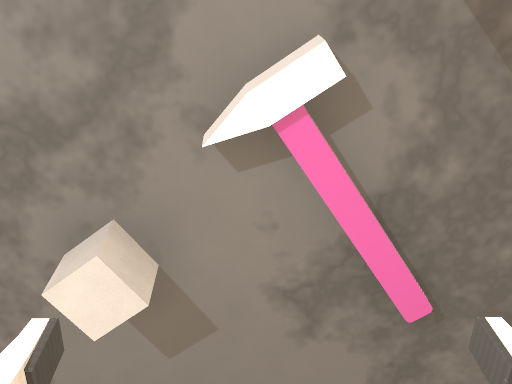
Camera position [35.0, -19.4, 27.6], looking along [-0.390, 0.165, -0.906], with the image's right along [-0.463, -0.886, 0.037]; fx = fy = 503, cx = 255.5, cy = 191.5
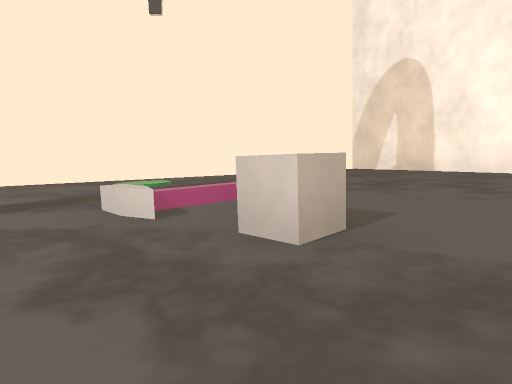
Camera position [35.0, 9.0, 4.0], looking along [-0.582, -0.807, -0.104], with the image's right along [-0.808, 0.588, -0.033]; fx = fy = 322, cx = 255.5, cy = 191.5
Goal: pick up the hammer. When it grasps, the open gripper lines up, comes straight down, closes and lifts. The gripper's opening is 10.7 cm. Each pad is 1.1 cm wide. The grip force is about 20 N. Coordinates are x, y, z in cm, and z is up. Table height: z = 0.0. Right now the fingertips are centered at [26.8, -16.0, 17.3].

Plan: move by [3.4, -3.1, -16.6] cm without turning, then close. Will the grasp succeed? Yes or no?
No

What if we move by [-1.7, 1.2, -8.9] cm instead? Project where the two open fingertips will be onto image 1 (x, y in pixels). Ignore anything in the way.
[127, 233] and [371, 234]

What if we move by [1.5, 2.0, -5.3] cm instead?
[36, 221] and [341, 222]

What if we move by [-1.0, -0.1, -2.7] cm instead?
[111, 296] and [448, 295]
